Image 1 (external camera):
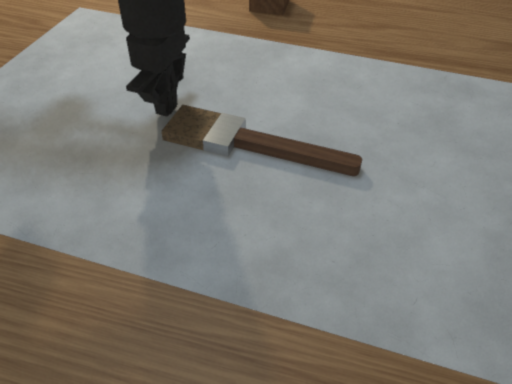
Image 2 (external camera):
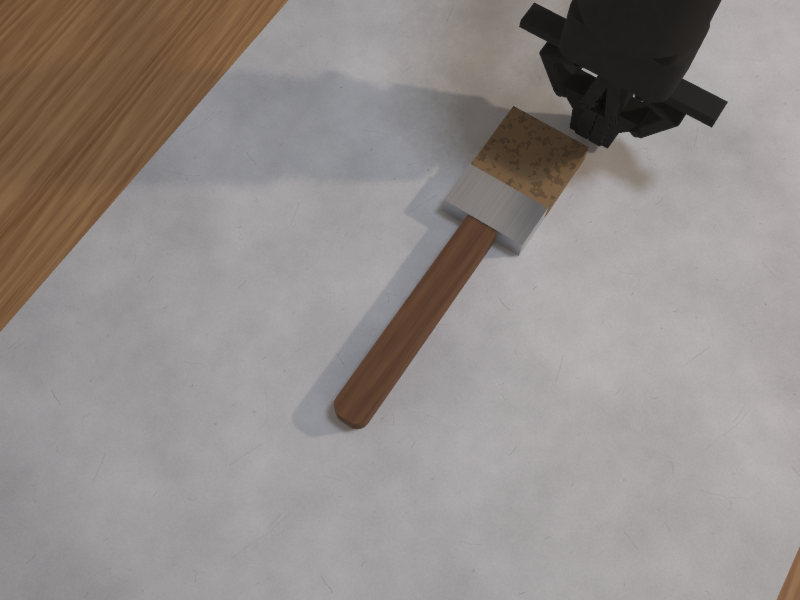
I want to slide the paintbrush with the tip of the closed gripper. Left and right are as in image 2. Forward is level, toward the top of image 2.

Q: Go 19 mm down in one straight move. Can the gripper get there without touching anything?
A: No
